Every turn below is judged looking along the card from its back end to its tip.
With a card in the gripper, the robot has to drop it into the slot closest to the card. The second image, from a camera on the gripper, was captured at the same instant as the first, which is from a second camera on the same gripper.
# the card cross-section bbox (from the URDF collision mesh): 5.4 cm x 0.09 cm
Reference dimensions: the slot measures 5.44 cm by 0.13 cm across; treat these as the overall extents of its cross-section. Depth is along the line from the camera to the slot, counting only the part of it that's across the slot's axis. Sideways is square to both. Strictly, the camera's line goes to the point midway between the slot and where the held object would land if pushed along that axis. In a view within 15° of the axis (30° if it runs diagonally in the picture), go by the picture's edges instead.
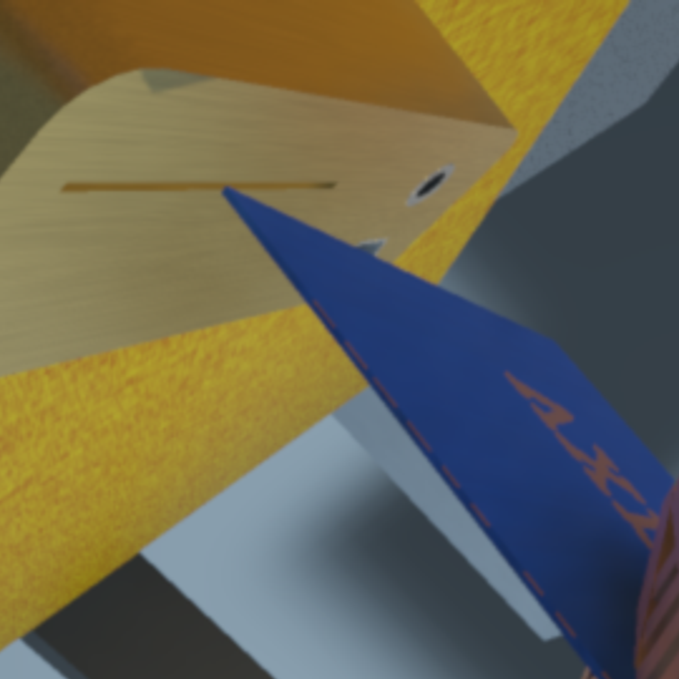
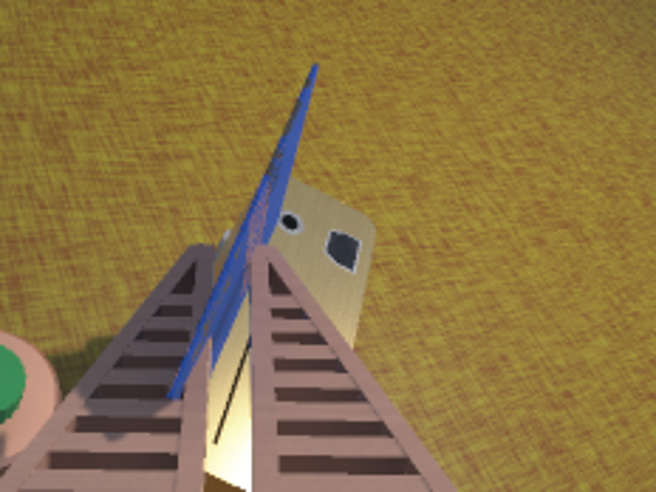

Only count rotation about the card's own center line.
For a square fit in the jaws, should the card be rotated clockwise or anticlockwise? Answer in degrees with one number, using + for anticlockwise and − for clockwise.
22
